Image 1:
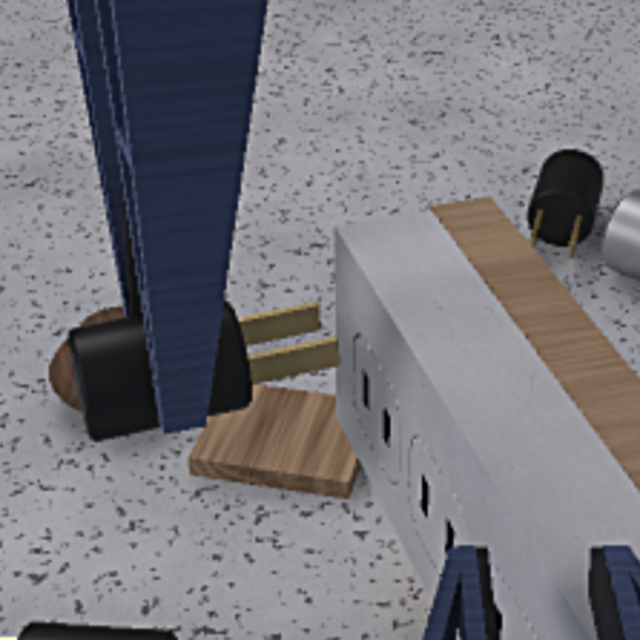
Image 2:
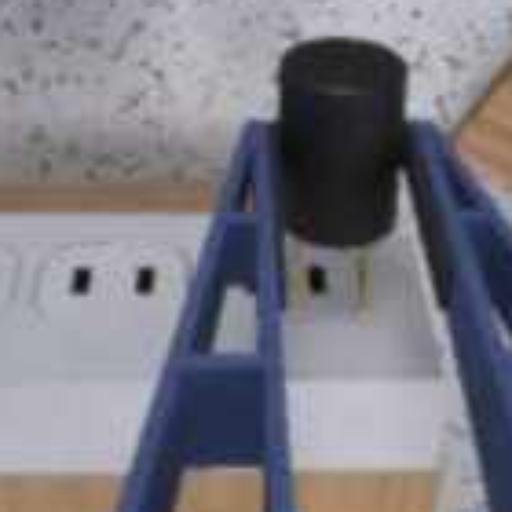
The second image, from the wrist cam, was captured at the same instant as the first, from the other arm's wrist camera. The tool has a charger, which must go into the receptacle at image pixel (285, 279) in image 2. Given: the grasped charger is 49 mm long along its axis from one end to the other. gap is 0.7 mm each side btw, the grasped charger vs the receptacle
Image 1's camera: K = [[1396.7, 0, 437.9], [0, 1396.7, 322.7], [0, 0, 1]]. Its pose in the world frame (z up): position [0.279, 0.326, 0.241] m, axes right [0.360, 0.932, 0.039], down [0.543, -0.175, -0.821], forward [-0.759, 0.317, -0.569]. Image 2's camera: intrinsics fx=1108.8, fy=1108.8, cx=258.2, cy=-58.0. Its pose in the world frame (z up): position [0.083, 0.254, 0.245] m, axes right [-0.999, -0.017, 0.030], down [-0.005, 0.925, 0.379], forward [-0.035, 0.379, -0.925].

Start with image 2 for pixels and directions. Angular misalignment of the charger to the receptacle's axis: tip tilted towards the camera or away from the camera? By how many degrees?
Towards, 2 degrees
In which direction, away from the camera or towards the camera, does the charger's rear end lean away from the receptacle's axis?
Away
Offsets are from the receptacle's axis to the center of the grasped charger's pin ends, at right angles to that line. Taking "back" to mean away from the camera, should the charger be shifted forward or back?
back
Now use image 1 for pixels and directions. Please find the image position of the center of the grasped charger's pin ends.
[329, 333]
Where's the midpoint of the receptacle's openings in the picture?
[376, 408]
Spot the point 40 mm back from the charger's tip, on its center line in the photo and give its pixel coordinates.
[127, 375]
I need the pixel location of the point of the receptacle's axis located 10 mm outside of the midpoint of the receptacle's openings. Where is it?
[329, 418]
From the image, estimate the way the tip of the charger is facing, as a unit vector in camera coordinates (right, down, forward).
[0.94, -0.20, 0.29]
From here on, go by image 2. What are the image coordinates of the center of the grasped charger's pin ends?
[330, 301]
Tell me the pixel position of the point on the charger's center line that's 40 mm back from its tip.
[341, 110]
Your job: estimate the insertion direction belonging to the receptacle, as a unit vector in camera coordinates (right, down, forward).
[-0.02, 0.93, 0.38]
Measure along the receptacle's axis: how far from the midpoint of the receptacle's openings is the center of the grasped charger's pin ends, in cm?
0.8 cm
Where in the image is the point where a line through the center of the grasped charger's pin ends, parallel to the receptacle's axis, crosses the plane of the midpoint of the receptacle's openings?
[328, 333]
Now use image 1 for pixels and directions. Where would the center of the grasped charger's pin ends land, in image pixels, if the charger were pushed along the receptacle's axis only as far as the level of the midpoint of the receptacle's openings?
[365, 326]
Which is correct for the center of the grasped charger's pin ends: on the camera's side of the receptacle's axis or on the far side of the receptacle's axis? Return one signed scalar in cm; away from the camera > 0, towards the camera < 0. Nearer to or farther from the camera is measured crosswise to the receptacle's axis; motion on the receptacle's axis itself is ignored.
-0.4
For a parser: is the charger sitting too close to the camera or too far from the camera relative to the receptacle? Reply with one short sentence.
It is too close to the camera.
